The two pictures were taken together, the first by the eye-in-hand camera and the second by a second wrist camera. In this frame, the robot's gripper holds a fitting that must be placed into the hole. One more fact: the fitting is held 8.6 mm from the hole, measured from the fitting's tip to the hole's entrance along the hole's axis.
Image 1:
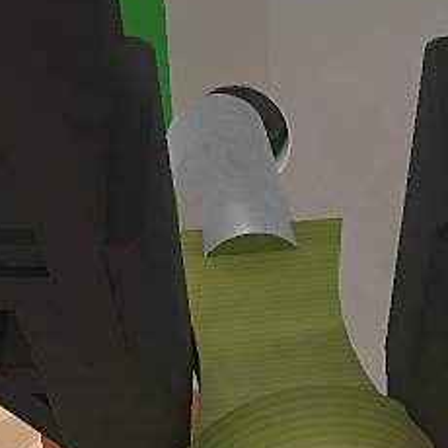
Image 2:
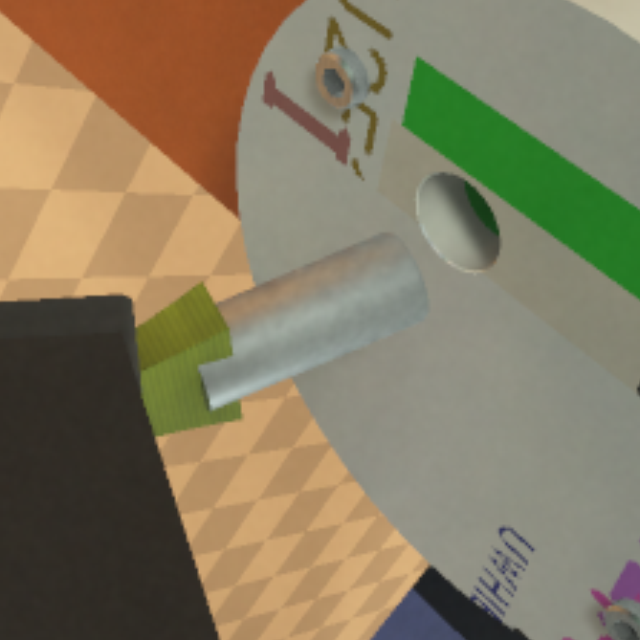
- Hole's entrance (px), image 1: (236, 140)
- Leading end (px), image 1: (215, 137)
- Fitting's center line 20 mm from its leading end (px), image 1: (253, 285)
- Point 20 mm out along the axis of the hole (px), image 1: (226, 215)
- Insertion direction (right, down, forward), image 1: [0.00, -0.54, 0.84]
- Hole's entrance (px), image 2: (456, 223)
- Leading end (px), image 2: (405, 275)
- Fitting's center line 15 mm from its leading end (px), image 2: (239, 345)
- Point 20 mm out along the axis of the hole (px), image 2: (277, 328)
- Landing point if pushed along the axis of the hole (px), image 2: (482, 229)
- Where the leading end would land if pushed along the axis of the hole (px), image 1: (220, 110)
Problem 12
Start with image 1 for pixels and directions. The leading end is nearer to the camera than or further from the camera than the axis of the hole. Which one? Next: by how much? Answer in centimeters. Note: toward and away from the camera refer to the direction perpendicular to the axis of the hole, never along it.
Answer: Nearer, 0.23 cm
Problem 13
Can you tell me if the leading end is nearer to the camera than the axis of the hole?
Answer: Yes
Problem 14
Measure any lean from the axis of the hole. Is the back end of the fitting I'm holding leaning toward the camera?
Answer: No.
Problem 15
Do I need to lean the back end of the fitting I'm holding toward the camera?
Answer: Yes.
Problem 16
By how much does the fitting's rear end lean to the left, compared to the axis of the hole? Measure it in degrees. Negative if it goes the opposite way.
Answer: -13
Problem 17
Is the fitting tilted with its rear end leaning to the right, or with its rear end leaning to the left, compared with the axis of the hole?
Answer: Right
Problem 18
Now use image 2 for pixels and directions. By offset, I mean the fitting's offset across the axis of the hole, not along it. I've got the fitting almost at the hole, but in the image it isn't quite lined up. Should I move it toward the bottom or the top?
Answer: top
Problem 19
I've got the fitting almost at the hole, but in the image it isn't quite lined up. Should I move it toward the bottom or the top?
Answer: top
